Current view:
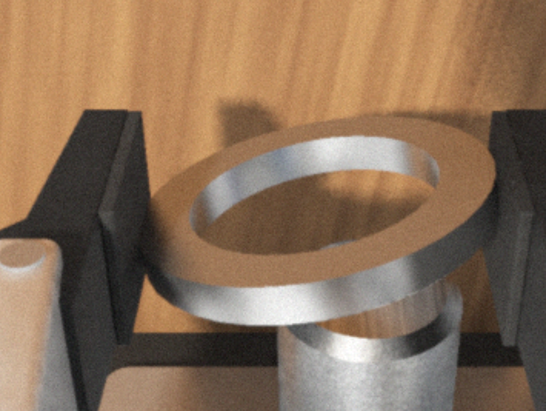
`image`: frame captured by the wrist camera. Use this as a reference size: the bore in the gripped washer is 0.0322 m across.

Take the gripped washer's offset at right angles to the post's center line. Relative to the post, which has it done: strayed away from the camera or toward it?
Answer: away
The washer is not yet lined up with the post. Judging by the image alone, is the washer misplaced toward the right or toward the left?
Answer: Toward the left
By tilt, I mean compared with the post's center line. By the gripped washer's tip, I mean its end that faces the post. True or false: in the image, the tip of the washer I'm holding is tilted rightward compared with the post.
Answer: True
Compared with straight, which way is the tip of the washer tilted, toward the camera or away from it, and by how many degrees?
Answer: Toward the camera, 8.3°
